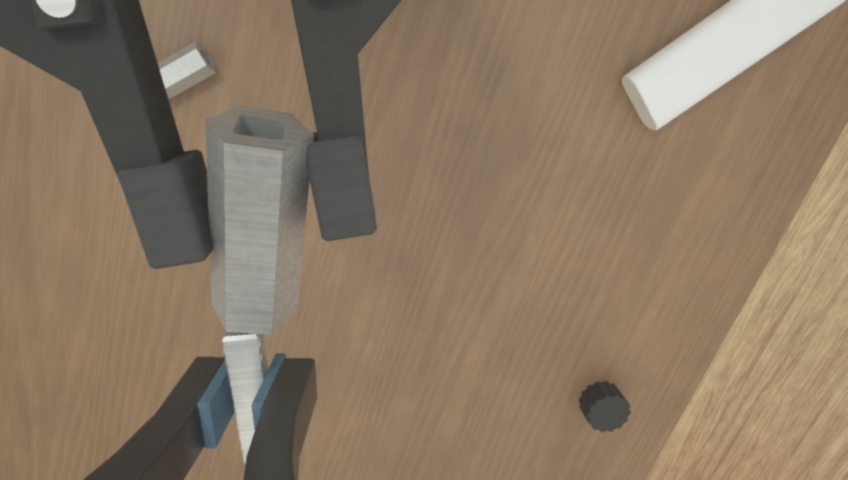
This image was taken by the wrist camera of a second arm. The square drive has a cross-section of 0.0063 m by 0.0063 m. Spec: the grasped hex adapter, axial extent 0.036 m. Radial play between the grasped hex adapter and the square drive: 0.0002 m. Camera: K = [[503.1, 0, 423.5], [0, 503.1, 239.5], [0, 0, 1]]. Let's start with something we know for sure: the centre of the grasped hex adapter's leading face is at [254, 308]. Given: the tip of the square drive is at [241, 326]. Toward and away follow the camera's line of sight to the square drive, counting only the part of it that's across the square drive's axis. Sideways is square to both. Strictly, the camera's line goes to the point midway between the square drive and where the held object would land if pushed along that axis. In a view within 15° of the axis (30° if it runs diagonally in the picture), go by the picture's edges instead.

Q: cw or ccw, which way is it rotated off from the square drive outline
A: cw
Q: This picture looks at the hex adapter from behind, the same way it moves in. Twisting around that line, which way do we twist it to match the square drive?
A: Counterclockwise.
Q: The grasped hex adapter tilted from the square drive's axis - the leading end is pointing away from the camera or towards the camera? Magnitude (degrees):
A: 11° away
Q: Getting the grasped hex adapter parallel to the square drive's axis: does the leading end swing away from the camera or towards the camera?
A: towards
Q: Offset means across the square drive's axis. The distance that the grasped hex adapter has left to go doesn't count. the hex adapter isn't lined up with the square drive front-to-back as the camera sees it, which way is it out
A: back, away from the camera
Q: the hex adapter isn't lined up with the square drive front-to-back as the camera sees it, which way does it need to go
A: forward, toward the camera
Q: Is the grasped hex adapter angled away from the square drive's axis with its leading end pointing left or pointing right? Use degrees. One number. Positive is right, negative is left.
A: -6
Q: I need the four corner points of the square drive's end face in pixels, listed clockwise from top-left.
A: [228, 318], [258, 316], [256, 334], [224, 337]
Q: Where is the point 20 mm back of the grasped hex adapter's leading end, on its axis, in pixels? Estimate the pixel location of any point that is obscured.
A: [257, 218]
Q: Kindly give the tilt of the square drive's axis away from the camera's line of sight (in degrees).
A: 54
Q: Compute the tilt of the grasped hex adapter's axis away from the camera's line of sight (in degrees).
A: 46
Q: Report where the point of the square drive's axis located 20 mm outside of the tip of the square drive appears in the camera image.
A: [226, 226]
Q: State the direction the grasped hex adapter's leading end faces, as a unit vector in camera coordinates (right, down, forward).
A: [-0.21, 0.80, 0.56]
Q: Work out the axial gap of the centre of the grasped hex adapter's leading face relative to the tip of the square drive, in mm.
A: 2
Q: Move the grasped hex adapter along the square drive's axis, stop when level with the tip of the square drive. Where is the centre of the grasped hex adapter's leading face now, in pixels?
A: [255, 315]
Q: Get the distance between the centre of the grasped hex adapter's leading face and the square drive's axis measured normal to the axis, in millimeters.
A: 4
